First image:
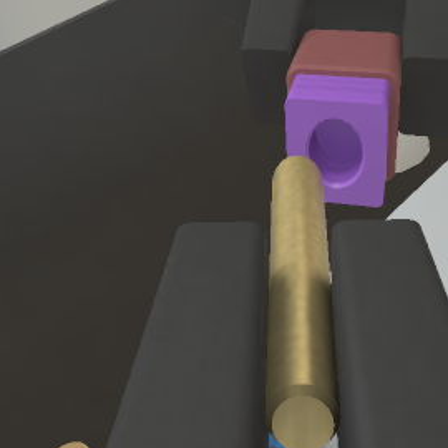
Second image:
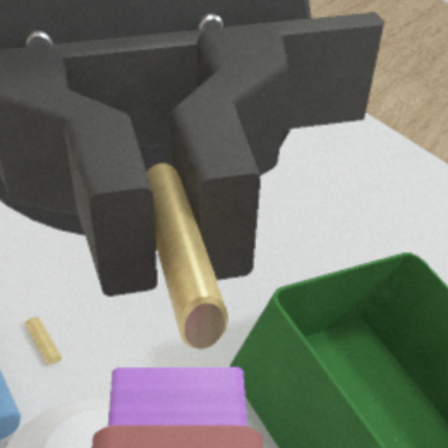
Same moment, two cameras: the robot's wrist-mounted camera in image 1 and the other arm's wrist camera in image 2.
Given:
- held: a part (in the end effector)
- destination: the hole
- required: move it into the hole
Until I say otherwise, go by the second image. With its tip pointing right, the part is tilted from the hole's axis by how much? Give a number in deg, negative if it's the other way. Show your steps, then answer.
Tip at [204, 326]
30 mm back along its center line: [164, 198]
If it were straight, that would be at [199, 186]
The difference has a component of 35.3 px left
At about 6.02 px/mm, that's 35.3 / 6.02 = 5.9 mm
Its rear end leans asin(5.9 / 30) = 11° that way, so its tip points right
Answer: 11
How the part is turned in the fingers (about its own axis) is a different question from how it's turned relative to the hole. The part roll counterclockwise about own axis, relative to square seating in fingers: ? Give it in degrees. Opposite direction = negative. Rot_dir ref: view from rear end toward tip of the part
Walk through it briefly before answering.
Across its tip, its midline runs from [184, 330] to [224, 323]
Square in the fingers, that would run from [184, 330] to [224, 323]
So it's rolled about 0°
Answer: 0
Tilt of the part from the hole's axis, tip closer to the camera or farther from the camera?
closer
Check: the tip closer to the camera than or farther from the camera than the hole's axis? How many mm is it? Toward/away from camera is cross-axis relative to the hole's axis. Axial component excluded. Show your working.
The second image: tip at [204, 326], hole at [177, 410]
The first image: tip at [297, 182], hole at [334, 154]
Let g be the gap along the axis, d the offset away from the second image's camera, and s the offset to the right in the second image
s ≈ 3.7 mm
In the second image it looks 11.1 mm out along the axis: 0.85 g - 0.53 d + 0.01 s = 11.1
In the first image it looks 4.9 mm out along the axis: 0.57 g + 0.81 d + 0.13 s = 4.9
Solving: g = 11.4 mm, d = -2.6 mm
Answer: closer, 2.6 mm
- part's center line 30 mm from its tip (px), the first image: [302, 391]
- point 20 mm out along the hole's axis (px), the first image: [314, 243]
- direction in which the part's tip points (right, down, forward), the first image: [0.02, -0.50, 0.87]
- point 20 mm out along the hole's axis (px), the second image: [177, 293]
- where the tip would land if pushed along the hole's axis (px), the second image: [207, 399]
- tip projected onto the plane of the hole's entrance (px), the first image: [311, 137]
